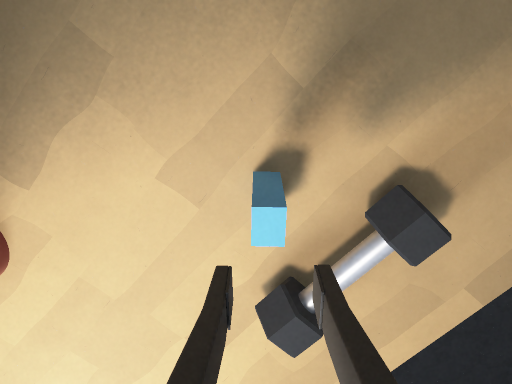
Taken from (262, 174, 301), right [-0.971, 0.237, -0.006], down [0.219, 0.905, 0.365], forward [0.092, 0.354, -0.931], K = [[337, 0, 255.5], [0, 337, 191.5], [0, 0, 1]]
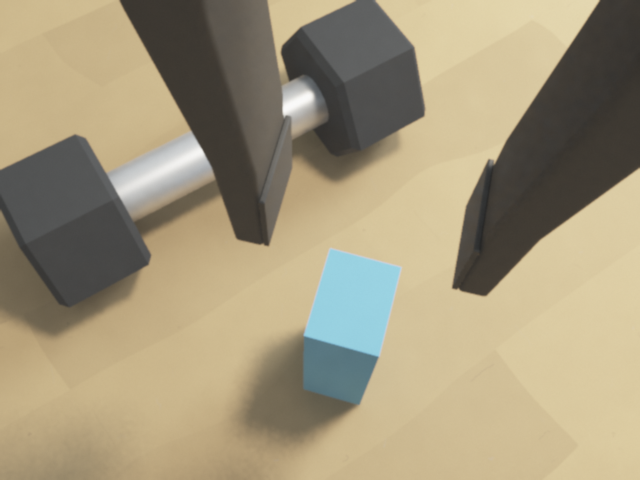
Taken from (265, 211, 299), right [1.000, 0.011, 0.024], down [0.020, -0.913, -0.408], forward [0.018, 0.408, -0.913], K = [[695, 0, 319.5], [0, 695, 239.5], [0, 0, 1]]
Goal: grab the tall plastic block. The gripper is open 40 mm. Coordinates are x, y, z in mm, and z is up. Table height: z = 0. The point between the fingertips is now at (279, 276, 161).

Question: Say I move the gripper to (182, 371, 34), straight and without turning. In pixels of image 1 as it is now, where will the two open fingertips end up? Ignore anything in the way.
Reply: (371, 261) and (414, 260)

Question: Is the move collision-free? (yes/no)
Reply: no

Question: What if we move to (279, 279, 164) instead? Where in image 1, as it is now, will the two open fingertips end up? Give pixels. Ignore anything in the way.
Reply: (233, 290) and (314, 290)

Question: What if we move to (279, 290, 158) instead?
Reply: (239, 300) and (315, 299)

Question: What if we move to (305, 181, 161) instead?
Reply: (108, 106) and (206, 104)

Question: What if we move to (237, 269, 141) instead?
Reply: (306, 232) and (381, 232)

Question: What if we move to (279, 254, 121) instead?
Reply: (227, 209) and (296, 208)

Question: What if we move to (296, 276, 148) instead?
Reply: (203, 273) and (277, 272)

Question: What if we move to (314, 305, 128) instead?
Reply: (193, 298) and (257, 298)
